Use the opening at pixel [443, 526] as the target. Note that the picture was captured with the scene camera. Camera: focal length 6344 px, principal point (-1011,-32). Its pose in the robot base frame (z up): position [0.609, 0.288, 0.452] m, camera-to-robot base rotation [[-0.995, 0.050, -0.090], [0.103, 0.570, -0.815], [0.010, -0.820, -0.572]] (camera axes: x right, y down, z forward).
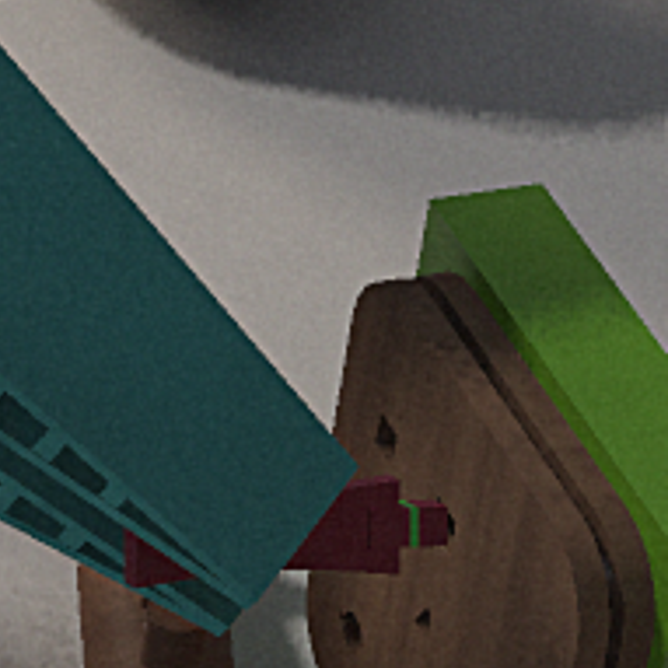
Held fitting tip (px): (440,522)
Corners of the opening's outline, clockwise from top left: (437,496), (455,523), (449,556), (431,529)
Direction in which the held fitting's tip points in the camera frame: [0.99, -0.03, 0.16]
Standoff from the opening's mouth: 9 mm
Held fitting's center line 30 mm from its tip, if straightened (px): (148,567)
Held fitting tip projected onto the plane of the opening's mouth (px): (525,509)
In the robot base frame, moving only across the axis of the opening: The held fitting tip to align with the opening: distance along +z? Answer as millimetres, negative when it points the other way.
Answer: -14
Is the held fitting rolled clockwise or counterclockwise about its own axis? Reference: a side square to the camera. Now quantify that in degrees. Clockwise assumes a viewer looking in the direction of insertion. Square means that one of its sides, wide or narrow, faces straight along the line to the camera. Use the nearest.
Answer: Unclear from this view: somewhere between 42 deg clockwise and 1 deg clockwise. I'd look again from closer, or from another side.
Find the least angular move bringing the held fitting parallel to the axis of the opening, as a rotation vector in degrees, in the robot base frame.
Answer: [0, 3, 5]
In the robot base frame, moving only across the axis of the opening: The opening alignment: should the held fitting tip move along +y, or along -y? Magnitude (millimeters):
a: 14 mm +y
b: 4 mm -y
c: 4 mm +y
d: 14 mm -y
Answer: d
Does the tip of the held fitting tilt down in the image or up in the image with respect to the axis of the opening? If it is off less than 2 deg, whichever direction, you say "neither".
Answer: Down
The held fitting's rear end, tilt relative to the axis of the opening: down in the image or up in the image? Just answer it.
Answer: Up
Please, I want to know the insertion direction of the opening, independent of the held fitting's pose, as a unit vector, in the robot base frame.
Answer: [-0.99, -0.13, 0.00]
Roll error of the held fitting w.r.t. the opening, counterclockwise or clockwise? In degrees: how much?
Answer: Can't tell exactly from this view: somewhere between 8 deg counterclockwise and 49 deg counterclockwise. A closer look or another angle would help.
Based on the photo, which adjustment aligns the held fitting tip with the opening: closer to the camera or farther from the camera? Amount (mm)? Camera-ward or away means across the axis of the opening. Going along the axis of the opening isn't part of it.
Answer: Farther, 20 mm
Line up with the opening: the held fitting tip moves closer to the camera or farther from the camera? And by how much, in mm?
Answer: Farther, 20 mm
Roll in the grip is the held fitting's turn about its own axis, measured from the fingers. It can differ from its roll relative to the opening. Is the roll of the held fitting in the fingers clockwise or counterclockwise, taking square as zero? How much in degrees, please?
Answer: Can't tell exactly from this view: somewhere between 56 deg clockwise and 16 deg clockwise. I'd look again from closer, or from another side.
